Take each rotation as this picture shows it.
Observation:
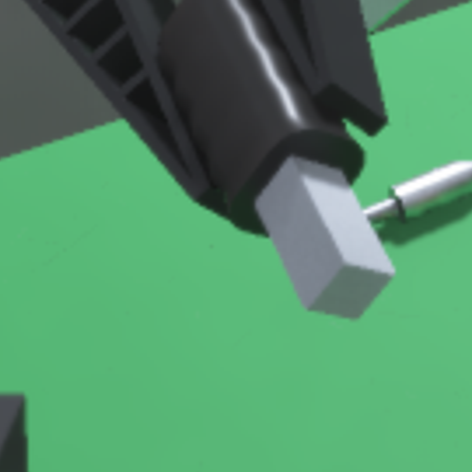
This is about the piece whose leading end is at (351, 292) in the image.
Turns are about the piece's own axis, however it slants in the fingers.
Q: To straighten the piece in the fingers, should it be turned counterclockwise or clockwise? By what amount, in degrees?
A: Clockwise, 14°
